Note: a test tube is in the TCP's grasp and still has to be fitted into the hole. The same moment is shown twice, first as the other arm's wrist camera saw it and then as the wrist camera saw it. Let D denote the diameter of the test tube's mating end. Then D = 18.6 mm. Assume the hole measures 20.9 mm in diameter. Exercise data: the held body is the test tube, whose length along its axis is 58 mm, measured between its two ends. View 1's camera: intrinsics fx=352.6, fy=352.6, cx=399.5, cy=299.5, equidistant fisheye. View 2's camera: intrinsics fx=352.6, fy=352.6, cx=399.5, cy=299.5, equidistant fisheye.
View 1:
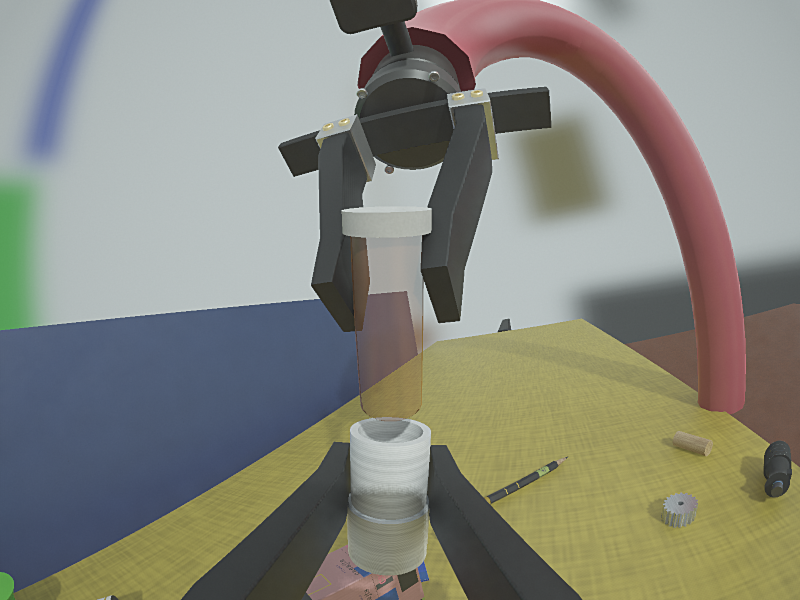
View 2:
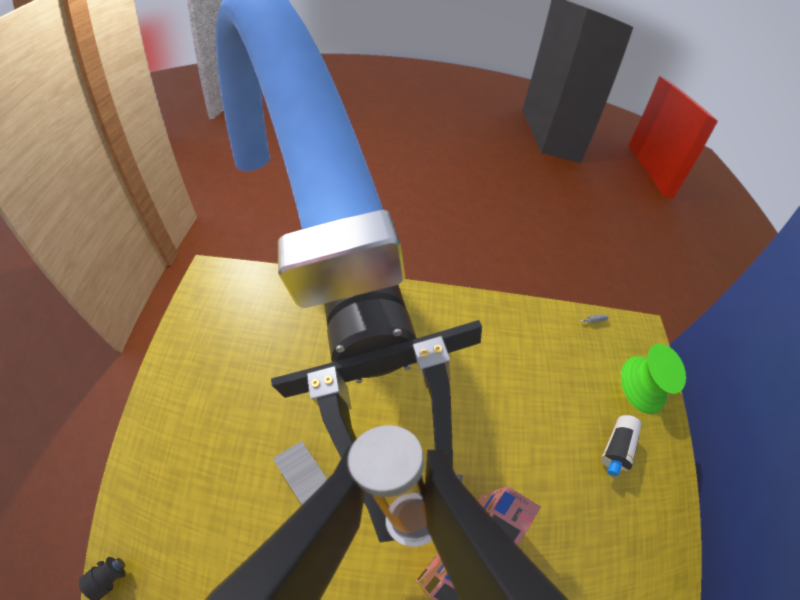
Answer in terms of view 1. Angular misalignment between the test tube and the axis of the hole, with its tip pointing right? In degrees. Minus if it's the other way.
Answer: 2.7
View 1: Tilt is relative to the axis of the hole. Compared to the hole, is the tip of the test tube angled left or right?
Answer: Right.
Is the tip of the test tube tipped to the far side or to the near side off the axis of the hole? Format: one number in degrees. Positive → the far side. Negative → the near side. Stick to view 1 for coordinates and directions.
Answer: 18.4
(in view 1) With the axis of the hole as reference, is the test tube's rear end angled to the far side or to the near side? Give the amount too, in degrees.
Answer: 18.4° to the near side
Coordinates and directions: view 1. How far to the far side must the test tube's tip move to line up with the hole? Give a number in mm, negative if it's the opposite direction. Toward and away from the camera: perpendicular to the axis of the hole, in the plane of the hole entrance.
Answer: 3.3
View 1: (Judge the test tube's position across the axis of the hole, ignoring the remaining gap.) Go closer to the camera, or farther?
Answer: Farther.
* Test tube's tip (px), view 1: (391, 404)
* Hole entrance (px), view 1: (390, 430)
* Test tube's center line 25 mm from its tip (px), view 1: (389, 330)
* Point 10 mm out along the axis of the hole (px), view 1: (391, 400)
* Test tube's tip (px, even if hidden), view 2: (410, 513)
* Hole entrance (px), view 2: (413, 519)
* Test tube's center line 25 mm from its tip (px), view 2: (401, 494)
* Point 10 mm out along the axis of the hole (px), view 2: (411, 520)
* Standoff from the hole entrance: 9.7 mm
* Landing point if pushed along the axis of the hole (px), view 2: (412, 513)
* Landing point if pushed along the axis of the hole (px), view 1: (390, 434)
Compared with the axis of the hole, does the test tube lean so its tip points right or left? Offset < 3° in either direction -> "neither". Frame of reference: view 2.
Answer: neither
